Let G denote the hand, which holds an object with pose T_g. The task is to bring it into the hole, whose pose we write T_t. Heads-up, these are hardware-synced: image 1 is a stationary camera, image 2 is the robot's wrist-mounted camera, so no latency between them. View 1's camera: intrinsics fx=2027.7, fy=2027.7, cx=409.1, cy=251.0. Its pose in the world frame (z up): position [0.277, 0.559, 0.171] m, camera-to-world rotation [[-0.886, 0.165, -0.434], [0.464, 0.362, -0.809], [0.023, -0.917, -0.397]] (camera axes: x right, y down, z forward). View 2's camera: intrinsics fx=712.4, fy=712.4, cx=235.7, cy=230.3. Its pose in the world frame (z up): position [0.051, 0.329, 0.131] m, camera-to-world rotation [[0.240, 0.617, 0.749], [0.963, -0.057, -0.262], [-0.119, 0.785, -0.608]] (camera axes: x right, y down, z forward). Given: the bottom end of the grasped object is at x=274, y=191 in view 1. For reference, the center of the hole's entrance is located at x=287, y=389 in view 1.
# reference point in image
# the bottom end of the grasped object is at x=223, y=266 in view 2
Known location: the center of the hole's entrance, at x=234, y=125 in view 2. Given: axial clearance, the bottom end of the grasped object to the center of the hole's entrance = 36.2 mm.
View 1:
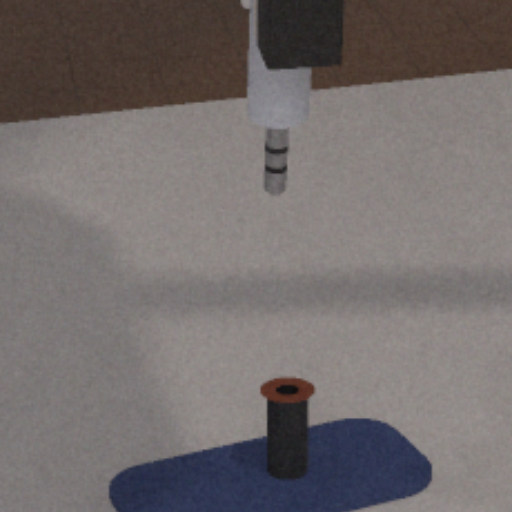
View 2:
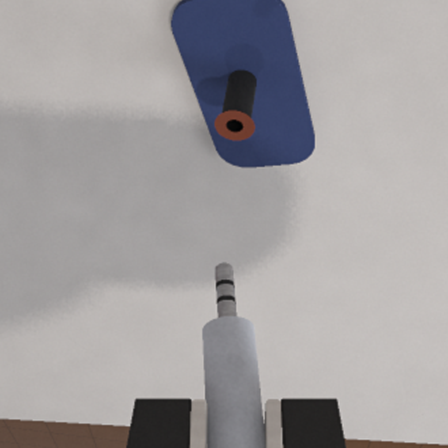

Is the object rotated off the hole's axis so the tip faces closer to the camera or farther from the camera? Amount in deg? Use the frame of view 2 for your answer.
farther, 1.5°
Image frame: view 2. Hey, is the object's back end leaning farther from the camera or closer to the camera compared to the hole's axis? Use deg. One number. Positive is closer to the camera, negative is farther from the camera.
1.5
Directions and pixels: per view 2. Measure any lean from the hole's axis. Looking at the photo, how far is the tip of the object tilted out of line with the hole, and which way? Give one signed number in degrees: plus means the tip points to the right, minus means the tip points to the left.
-10.7°
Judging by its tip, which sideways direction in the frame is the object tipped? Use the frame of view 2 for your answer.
Left
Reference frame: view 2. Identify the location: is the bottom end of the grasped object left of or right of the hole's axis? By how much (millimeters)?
right, 2.5 mm
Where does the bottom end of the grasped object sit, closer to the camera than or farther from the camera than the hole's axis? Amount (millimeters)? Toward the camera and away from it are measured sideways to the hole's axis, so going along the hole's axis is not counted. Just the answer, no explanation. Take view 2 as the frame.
farther, 2.1 mm
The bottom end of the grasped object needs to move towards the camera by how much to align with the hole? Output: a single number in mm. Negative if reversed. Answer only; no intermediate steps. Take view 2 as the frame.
2.1
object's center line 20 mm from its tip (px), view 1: x=279, y=78
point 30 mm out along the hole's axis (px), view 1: x=287, y=221
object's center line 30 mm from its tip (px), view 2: x=234, y=413
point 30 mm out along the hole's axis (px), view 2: x=216, y=232
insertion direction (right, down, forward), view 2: [0.12, -0.78, 0.61]
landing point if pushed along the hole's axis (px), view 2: x=244, y=134
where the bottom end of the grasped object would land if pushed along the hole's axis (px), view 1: x=275, y=397
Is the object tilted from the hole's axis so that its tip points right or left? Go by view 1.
left
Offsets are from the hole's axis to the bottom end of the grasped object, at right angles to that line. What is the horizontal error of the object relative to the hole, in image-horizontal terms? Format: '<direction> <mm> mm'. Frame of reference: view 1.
left 2.0 mm
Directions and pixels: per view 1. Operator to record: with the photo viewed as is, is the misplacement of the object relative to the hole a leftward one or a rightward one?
Leftward
